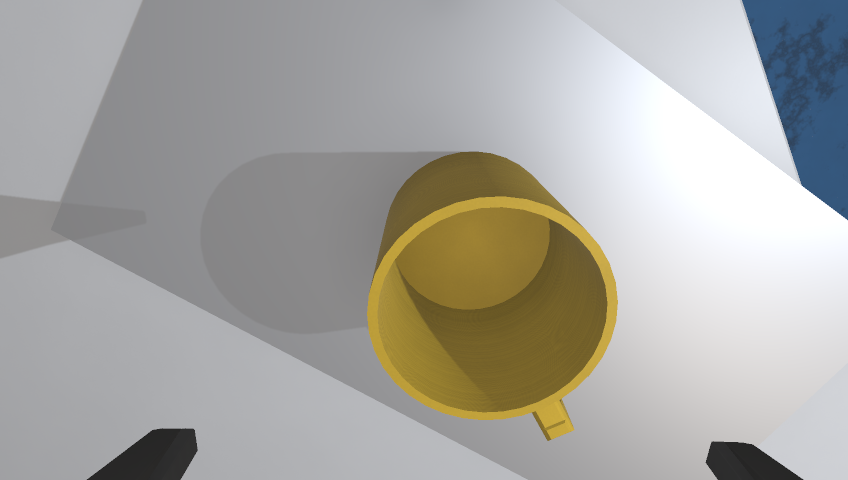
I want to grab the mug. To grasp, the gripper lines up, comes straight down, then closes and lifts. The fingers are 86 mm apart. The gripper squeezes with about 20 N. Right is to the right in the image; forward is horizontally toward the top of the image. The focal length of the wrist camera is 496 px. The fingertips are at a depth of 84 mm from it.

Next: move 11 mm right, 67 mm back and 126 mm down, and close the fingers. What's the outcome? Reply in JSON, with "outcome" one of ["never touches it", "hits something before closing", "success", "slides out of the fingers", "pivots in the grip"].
{"outcome": "success"}

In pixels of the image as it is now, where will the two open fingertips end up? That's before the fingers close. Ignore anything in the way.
(364, 359) and (553, 364)
